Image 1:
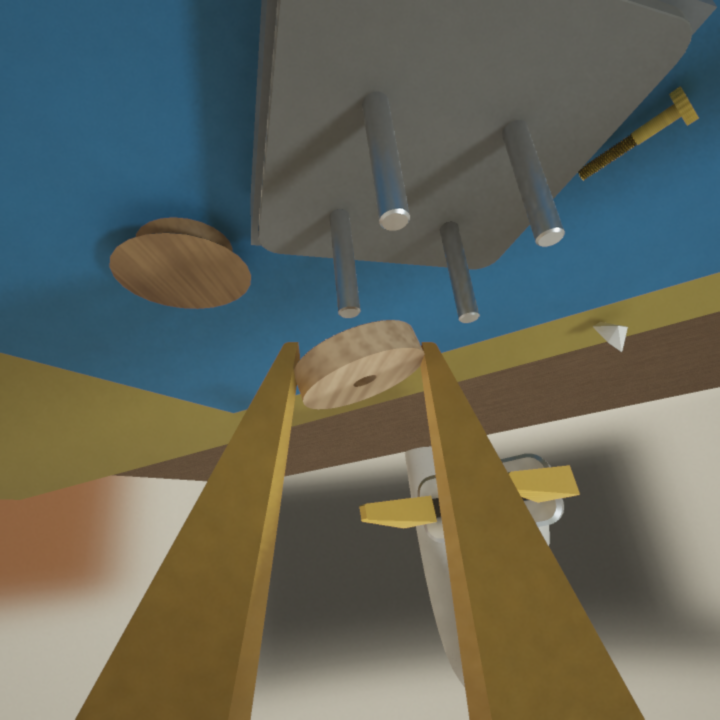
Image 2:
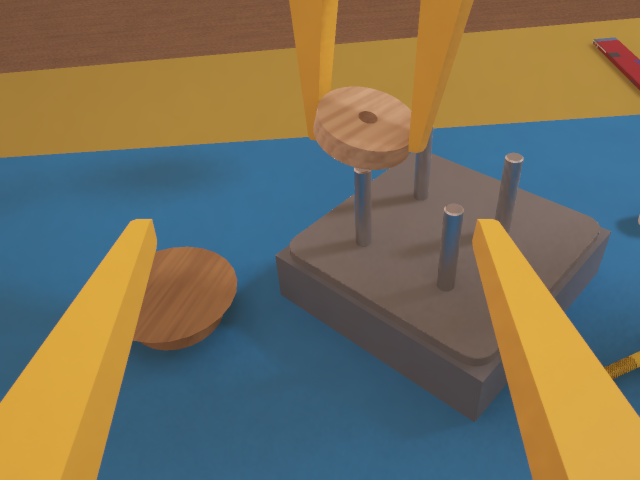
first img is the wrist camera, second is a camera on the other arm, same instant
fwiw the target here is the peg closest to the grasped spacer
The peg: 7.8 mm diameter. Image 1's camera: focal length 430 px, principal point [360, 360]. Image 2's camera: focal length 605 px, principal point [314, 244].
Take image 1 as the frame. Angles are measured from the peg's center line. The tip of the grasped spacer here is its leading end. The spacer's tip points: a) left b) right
a
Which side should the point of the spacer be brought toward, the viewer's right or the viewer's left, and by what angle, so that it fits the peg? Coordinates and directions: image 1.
The viewer's right, 15°
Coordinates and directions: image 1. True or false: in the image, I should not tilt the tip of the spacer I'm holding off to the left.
True
